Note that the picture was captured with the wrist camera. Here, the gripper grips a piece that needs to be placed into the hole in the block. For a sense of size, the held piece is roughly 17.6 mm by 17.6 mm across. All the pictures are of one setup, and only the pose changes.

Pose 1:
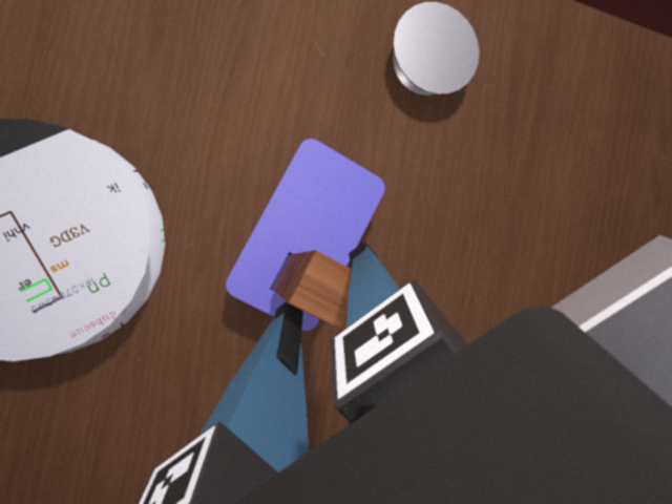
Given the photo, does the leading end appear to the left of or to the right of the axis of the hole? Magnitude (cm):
0.0 cm

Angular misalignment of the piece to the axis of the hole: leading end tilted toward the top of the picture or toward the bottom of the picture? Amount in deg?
0°
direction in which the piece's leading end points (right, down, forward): [-0.22, 0.02, 0.97]

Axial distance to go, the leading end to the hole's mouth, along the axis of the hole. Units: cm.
Can't tell exactly when looking along the axis: roughly 0 to 0.8 cm. A side view would settle it.

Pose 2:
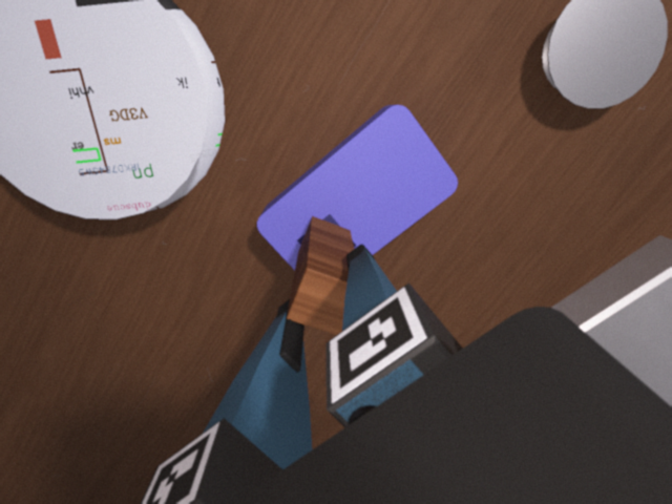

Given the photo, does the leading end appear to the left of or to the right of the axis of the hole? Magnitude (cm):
left, 0.1 cm

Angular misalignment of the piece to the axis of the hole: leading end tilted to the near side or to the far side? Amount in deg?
0°
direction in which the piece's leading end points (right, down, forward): [-0.03, -0.33, 0.94]
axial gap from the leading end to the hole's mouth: 0.1 cm

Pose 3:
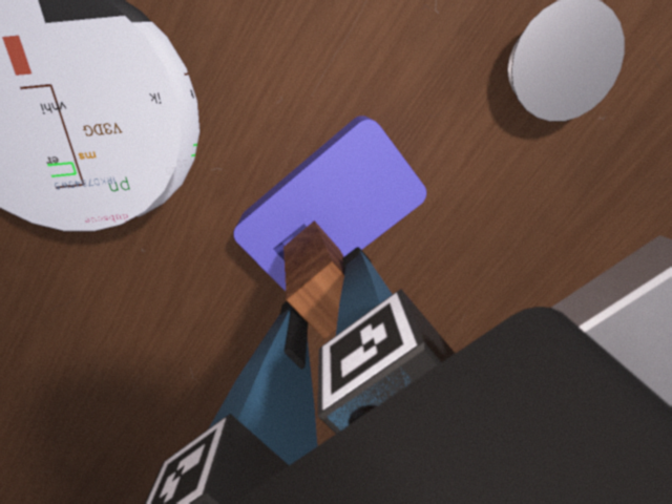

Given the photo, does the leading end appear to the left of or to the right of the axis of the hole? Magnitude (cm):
right, 0.5 cm

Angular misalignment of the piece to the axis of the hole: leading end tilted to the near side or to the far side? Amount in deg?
far side, 6°
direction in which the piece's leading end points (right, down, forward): [-0.13, -0.27, 0.95]
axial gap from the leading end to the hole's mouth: 0.8 cm

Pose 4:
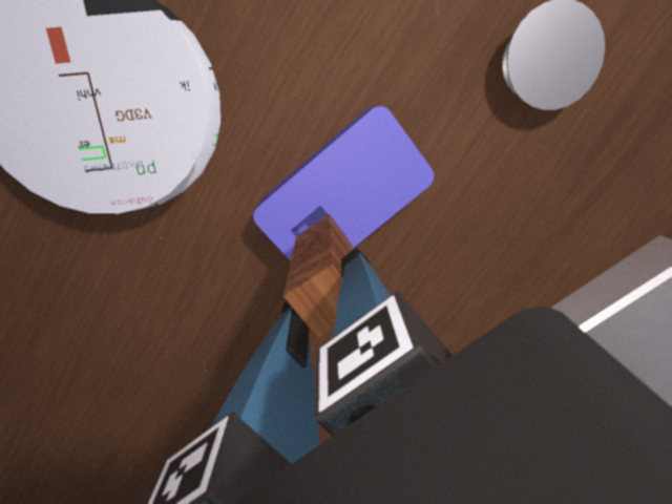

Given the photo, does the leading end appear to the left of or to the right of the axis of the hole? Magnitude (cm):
right, 0.2 cm

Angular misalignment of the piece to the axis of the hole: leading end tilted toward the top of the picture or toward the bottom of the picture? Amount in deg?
up, 2°
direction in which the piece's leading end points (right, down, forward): [-0.03, -0.33, 0.94]

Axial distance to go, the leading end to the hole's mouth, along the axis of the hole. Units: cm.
Can't tell exactly when looking along the axis: roughly 0.2 to 2.3 cm. A side view would settle it.

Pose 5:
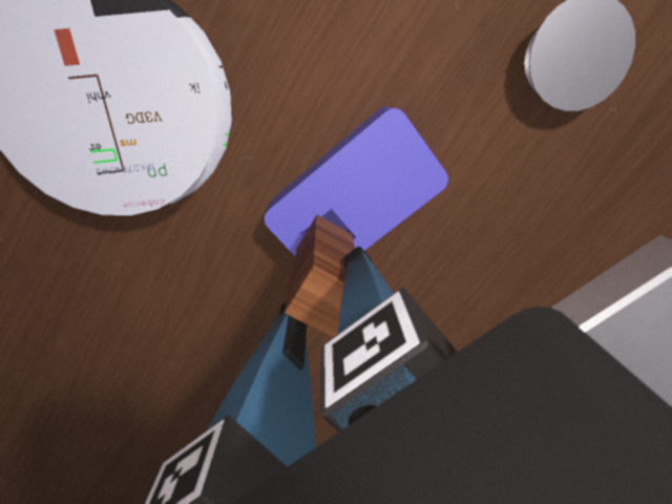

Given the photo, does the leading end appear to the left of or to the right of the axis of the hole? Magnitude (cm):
left, 0.2 cm

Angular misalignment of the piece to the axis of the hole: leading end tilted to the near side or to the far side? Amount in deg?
far side, 2°
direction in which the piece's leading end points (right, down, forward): [-0.03, -0.33, 0.94]
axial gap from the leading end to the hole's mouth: 1.7 cm

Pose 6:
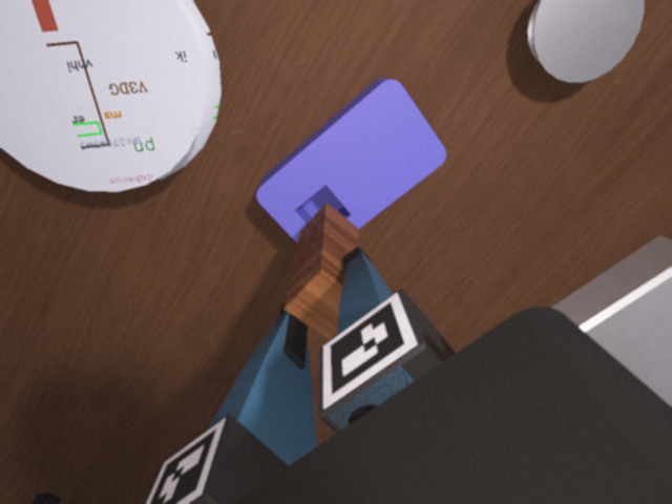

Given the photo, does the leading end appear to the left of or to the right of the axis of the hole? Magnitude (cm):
right, 0.1 cm

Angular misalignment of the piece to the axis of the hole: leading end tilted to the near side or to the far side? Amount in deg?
near side, 1°
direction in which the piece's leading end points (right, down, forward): [0.00, -0.43, 0.90]
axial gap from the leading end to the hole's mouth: 1.7 cm

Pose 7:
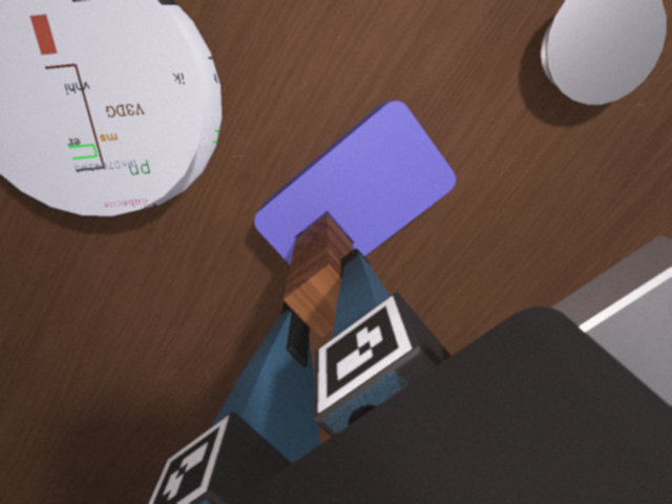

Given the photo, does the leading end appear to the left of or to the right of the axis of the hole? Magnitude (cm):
0.0 cm

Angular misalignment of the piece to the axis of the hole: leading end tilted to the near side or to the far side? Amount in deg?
0°
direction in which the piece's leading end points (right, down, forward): [-0.03, -0.33, 0.94]
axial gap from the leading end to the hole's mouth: 0.1 cm

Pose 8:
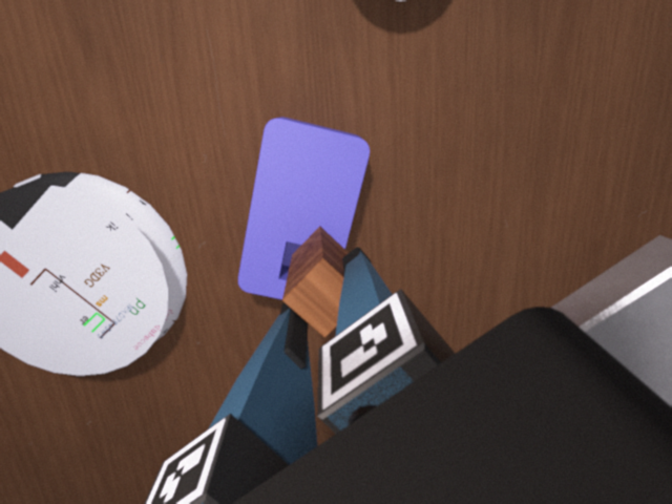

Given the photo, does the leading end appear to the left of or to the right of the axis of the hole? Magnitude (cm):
right, 0.8 cm

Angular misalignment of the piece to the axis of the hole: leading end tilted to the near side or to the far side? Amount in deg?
far side, 7°
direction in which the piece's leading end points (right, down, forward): [-0.05, -0.22, 0.97]
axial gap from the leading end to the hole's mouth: 0.7 cm
